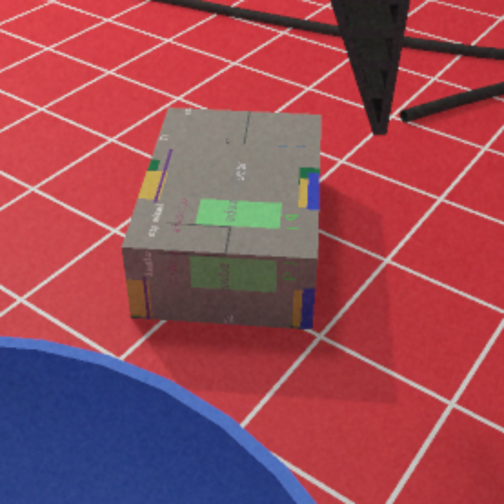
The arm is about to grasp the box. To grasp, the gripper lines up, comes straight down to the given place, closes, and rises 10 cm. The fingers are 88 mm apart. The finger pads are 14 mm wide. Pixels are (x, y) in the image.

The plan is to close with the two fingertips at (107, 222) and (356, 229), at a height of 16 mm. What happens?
It's held firmly, and lifts cleanly.
